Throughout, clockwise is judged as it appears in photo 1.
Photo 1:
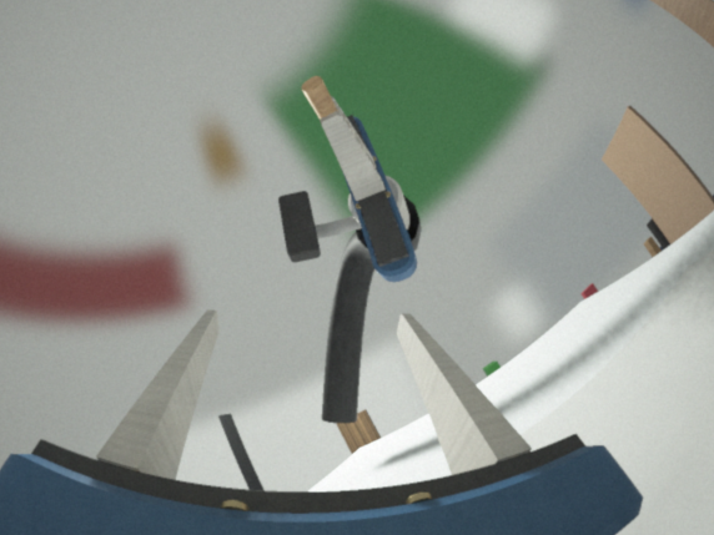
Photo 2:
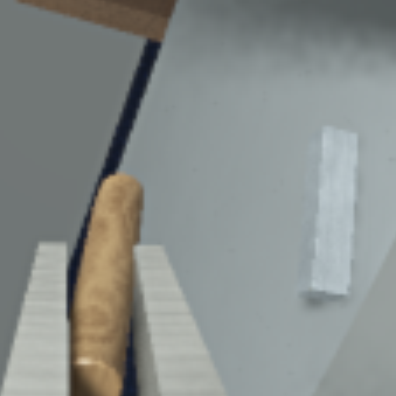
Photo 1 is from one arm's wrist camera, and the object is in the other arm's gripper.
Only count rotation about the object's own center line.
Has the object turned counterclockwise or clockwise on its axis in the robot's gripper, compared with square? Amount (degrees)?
15° counterclockwise
